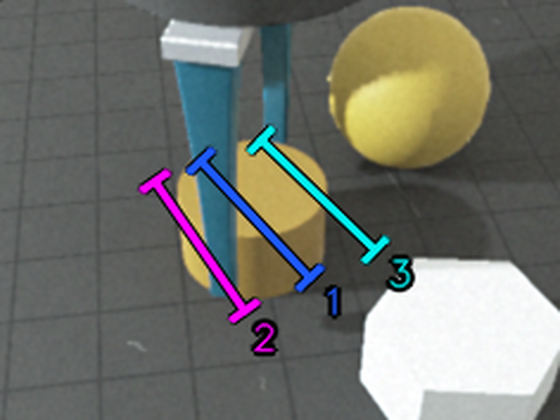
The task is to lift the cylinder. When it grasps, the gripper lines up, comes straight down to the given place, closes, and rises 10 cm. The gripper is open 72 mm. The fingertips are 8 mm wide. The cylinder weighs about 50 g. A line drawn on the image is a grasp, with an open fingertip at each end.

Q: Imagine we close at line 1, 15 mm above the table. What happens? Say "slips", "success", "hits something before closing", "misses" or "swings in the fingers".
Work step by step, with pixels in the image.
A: Open fingertips: [200, 161] and [309, 277]
Way in: clear.
The fingers overlap it by 14 mm from their tips.
Width at the pads: 49 mm
Once gripped, the pads press on it head-on.
Weight: about 50 g
Center of mass: [252, 218], 0 mm horizontally from the middle of where it's gripped
The pads can hold that.
Answer: success
